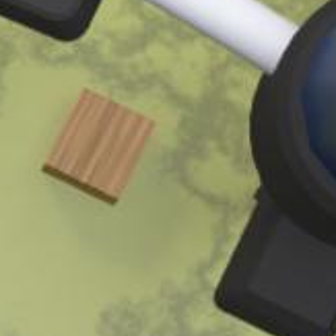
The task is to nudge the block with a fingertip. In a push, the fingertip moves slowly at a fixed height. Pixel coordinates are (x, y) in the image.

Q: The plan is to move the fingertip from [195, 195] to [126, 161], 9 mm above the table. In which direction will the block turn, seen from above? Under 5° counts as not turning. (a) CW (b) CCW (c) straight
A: c

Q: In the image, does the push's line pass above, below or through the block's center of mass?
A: Through it
